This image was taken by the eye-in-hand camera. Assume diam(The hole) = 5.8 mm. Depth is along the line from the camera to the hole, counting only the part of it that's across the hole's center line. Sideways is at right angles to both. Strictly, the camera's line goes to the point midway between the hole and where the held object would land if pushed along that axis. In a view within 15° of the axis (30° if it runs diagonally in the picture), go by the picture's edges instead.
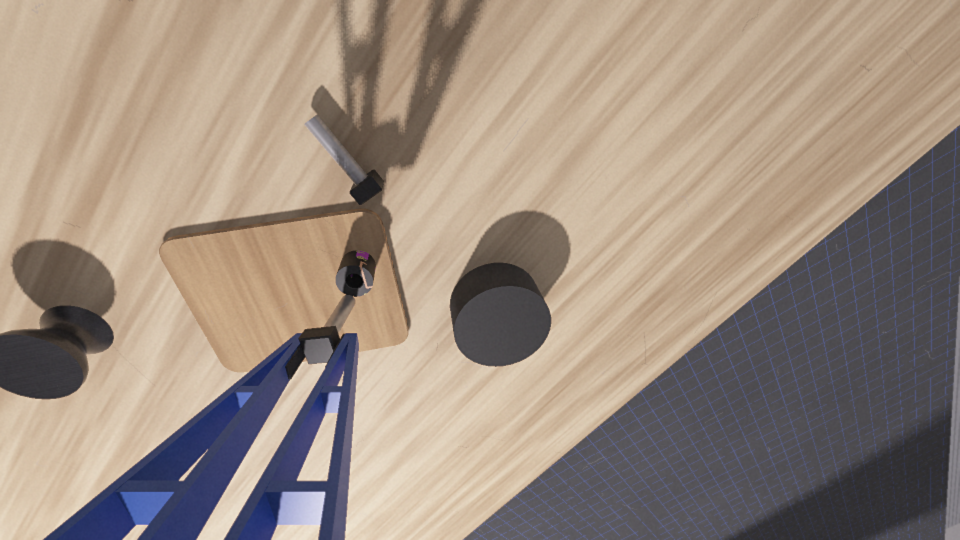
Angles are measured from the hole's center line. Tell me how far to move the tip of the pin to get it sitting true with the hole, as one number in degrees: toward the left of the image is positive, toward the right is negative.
9.2°
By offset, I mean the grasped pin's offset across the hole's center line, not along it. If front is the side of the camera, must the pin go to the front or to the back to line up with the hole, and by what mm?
To the front, 8.0 mm.
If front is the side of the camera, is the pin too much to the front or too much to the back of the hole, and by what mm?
Too much to the back, 8.0 mm.
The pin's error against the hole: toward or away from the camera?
Away
